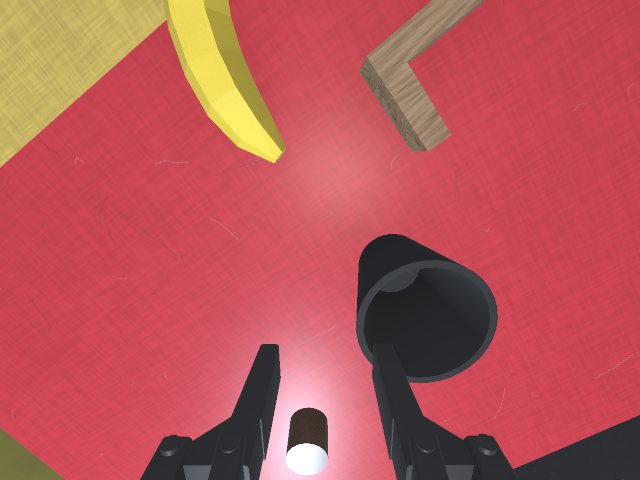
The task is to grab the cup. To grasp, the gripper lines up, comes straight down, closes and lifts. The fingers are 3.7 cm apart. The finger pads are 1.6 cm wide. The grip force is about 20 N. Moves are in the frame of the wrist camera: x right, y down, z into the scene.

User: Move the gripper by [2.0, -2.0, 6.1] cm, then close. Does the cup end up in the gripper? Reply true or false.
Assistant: true

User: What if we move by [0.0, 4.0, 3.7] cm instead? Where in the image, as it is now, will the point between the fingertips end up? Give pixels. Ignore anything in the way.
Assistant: [324, 409]

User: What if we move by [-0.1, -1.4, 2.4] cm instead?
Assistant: [323, 311]

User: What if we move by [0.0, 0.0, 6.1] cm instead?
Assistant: [324, 319]

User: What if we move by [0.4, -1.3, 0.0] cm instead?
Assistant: [336, 328]

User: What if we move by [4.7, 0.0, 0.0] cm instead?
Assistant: [443, 360]

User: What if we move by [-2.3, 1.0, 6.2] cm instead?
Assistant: [285, 336]

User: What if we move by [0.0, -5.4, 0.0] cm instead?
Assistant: [326, 225]
